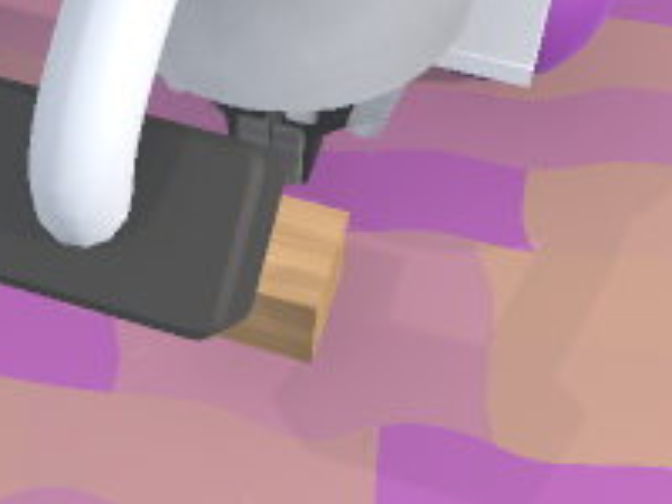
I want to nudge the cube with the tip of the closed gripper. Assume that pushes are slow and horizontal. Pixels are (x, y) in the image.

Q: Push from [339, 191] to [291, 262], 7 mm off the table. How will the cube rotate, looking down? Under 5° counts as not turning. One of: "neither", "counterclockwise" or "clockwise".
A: neither
